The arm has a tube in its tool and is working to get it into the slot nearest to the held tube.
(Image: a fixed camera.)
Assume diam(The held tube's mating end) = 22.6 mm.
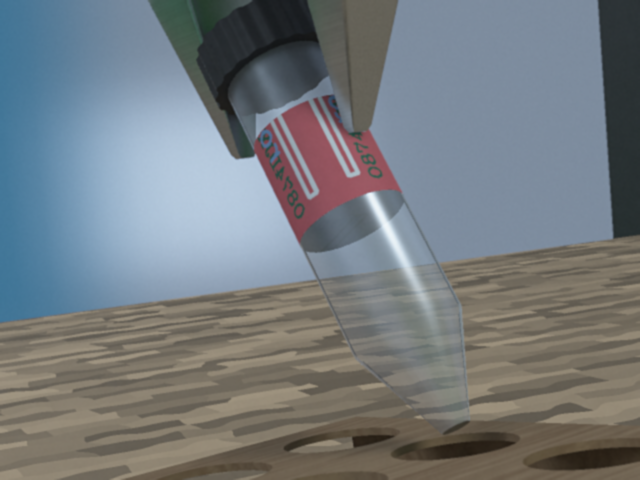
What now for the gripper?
Tilt the tube's rear end 18° right and 20° towards the camera, pivoting on its tip. Shift the tube 1 mm left. Then guide it straight in.

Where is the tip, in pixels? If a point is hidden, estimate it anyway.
(456, 427)

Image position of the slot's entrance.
(455, 445)

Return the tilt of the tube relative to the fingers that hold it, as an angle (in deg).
27

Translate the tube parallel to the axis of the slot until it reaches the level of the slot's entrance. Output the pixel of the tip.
(458, 445)

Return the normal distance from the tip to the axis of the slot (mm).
1
